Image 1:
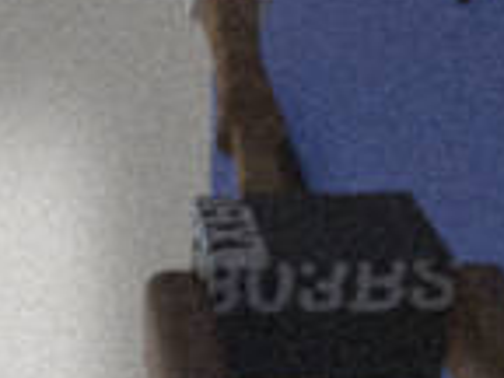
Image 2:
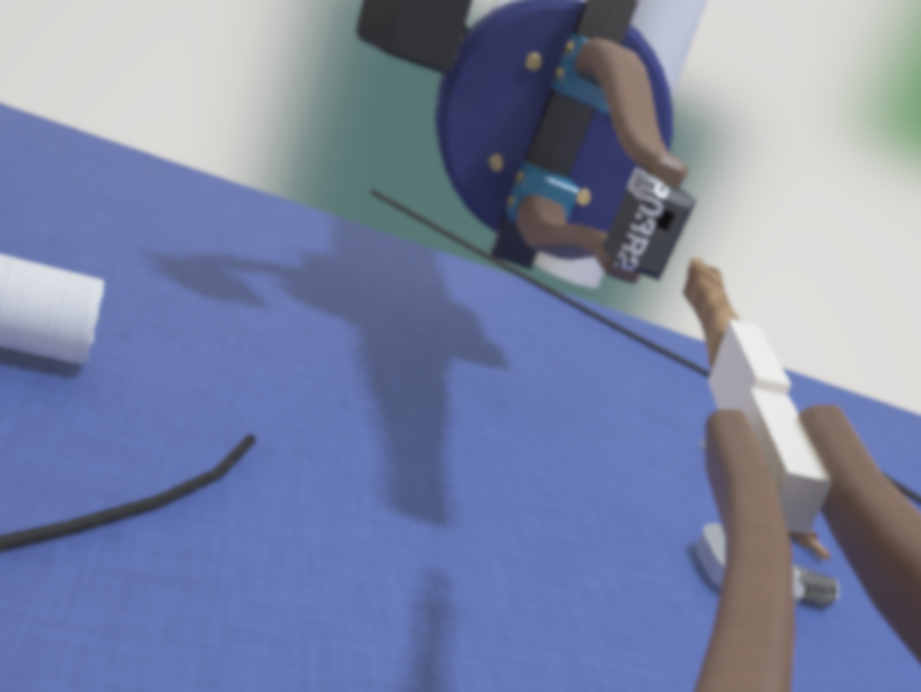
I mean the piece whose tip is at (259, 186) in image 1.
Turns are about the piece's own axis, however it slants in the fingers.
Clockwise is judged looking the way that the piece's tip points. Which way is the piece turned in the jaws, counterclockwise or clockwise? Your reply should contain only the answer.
Clockwise
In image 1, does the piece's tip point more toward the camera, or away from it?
Toward
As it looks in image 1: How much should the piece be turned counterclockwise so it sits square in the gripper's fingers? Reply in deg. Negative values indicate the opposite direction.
-16.7
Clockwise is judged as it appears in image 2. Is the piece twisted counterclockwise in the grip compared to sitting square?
No
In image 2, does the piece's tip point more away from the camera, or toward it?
Away
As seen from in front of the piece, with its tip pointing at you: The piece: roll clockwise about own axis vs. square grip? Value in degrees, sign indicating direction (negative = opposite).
-16.7
